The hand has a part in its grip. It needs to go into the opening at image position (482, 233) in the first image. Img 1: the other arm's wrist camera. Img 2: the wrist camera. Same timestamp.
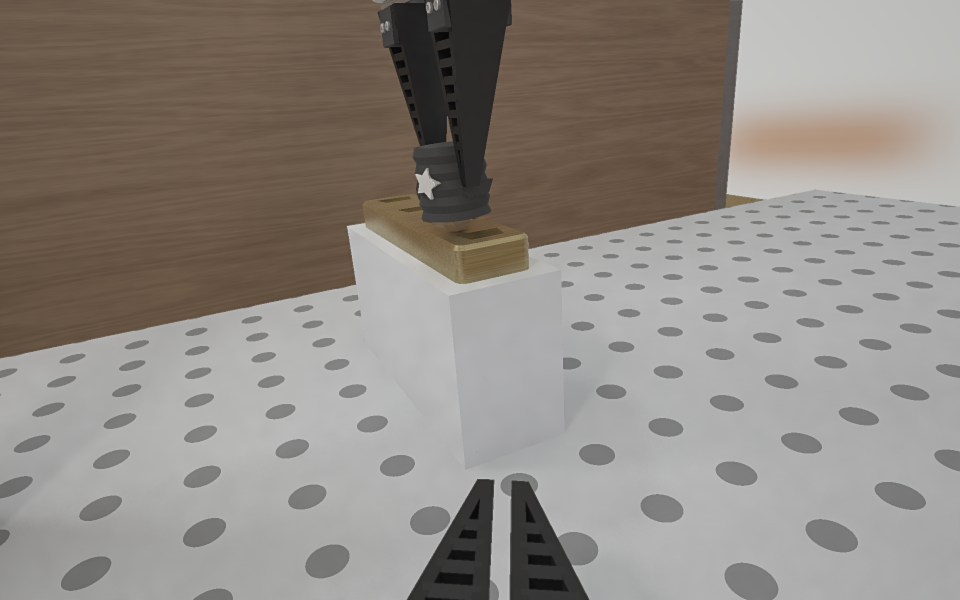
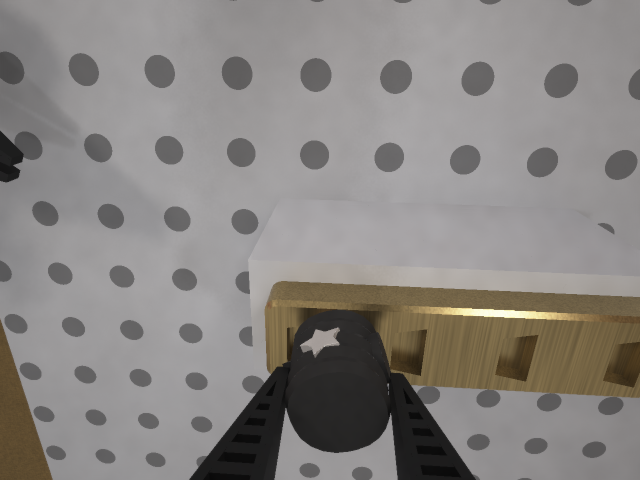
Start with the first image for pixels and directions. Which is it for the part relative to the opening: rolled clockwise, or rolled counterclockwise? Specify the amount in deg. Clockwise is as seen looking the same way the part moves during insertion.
20.3° counterclockwise
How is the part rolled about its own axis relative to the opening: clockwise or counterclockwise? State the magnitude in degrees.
20.3° counterclockwise
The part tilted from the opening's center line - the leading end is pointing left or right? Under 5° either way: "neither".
neither
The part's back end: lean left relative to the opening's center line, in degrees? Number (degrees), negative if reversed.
2.0
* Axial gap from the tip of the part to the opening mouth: 0.8 mm
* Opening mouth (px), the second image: [302, 346]
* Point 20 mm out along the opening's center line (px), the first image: [479, 193]
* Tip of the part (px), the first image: [458, 229]
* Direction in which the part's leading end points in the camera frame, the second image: [0.04, -0.36, 0.93]
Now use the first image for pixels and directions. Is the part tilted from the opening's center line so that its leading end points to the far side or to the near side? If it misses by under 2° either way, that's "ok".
ok
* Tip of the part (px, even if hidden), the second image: [337, 337]
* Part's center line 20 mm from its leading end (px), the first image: [453, 189]
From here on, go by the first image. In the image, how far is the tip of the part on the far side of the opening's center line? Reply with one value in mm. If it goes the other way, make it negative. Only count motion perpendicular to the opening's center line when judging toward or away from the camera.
10.6
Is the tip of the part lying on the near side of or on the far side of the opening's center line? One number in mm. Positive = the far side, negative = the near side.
10.6
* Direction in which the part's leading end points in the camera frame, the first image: [0.11, 0.93, 0.34]
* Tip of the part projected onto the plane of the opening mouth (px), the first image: [458, 230]
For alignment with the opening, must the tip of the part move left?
No
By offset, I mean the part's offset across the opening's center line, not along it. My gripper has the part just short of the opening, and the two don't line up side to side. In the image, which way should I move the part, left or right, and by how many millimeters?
Right, 11.7 mm
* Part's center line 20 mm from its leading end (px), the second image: [337, 368]
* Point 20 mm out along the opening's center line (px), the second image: [297, 379]
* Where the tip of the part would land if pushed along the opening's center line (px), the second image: [337, 336]
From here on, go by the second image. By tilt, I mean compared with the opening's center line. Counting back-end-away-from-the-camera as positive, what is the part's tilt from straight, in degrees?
-1.7 degrees
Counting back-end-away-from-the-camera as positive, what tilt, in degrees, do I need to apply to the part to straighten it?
1.7 degrees
